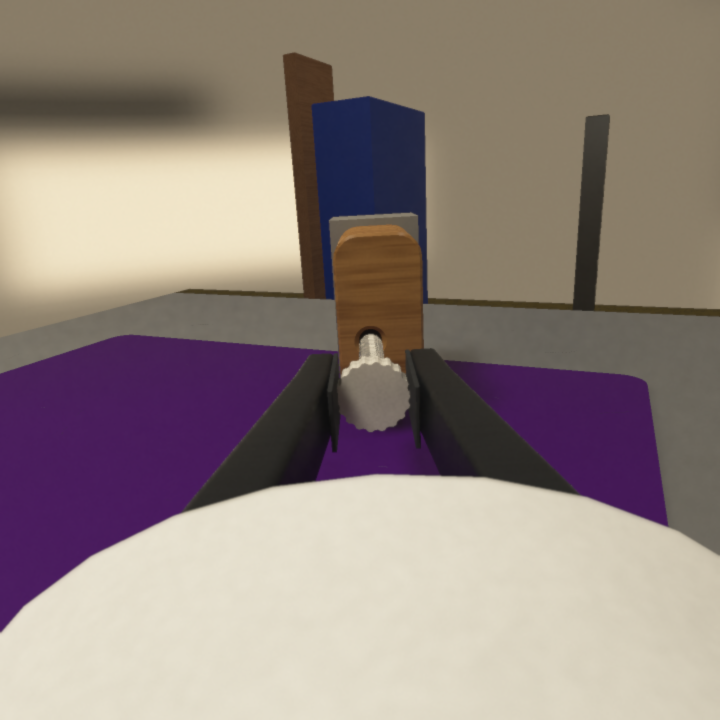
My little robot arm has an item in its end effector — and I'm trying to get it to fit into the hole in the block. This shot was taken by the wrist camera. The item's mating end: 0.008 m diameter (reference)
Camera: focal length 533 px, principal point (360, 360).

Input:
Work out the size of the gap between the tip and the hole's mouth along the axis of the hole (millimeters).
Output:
21.2 mm

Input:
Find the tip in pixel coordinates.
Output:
(370, 345)

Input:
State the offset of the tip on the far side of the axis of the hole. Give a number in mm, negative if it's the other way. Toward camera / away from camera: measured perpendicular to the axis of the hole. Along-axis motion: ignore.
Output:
-4.7

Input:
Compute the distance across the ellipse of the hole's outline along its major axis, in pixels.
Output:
24 px

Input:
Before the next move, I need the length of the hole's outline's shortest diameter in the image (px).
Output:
23 px

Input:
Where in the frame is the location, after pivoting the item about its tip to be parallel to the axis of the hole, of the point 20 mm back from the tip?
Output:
(371, 363)

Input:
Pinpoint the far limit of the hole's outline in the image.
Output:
(371, 352)

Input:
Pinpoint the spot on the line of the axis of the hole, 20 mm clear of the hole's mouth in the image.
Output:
(371, 357)

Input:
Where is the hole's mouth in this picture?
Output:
(370, 341)

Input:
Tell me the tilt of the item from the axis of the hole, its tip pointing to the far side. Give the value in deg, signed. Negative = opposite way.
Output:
0

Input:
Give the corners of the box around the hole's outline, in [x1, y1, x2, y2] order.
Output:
[358, 330, 382, 352]

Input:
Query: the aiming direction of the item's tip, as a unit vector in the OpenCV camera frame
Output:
[0.01, -0.31, 0.95]

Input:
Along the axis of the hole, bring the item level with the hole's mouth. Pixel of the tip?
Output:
(369, 329)

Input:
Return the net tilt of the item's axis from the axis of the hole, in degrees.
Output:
0°
